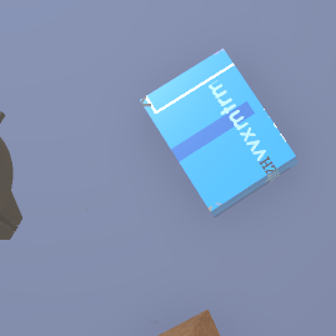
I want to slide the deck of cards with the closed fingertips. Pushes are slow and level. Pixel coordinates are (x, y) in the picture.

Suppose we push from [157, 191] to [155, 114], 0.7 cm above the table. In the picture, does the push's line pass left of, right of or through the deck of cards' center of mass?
Left of it

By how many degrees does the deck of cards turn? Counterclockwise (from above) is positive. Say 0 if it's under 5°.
-15
